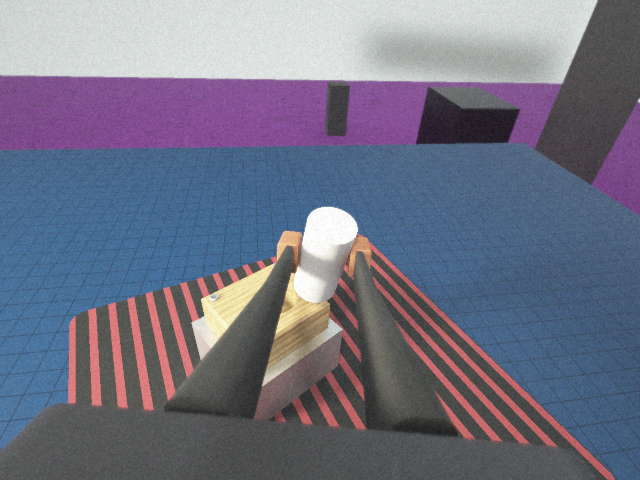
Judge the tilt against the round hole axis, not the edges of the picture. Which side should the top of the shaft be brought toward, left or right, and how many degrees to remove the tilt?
Left, 7°

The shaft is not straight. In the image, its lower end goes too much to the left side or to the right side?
left

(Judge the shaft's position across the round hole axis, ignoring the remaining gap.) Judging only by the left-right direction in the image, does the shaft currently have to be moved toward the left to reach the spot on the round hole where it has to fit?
Yes

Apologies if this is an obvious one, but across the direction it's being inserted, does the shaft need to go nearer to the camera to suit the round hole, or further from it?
further

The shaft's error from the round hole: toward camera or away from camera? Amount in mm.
Toward camera, 1.7 mm.

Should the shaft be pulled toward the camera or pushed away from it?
pushed

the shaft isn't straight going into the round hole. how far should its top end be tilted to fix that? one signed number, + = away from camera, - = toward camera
+12°

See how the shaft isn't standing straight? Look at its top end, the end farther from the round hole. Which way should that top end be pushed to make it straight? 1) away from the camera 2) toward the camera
1
